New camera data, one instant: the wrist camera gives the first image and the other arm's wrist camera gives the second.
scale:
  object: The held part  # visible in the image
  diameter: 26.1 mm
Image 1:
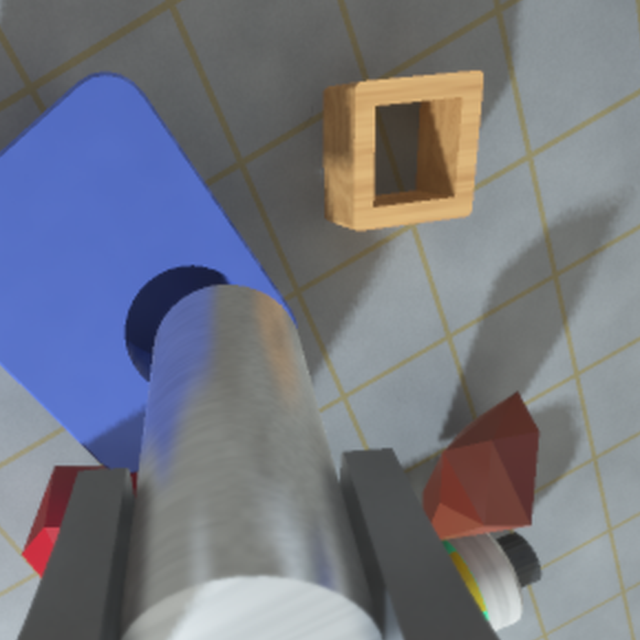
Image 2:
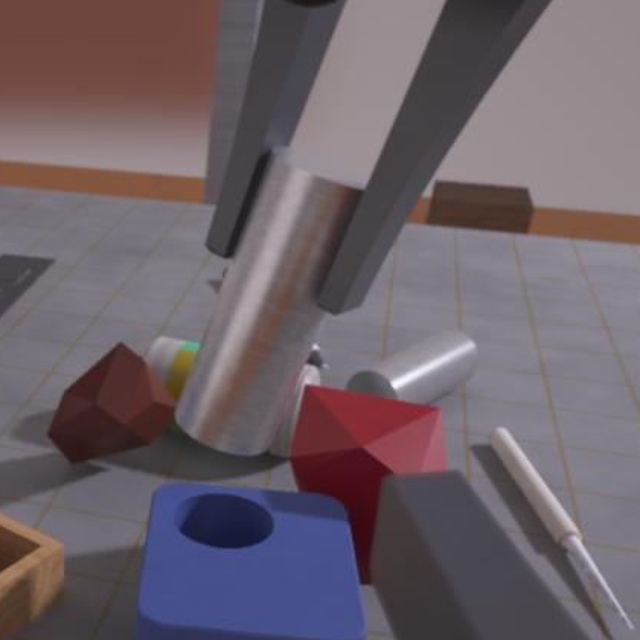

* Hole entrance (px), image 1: [190, 333]
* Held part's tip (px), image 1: [227, 356]
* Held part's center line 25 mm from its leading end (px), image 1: [232, 432]
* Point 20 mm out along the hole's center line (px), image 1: [209, 360]
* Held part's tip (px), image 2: [222, 427]
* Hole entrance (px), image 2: [223, 519]
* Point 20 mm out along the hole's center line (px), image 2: [230, 457]
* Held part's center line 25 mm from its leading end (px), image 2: [257, 341]
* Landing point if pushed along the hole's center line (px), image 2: [211, 523]
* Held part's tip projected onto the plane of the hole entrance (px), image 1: [195, 315]
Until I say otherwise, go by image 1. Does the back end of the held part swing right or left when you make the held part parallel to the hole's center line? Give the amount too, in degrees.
11° right
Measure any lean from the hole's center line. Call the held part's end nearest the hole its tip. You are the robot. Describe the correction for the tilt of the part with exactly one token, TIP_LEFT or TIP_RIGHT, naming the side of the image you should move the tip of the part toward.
TIP_LEFT
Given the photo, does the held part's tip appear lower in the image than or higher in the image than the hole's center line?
Higher
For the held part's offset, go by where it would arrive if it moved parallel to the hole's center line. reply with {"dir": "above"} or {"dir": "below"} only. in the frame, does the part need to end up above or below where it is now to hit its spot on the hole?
{"dir": "below"}
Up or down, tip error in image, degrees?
Up 9°
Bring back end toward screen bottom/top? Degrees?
Toward screen top, 9°
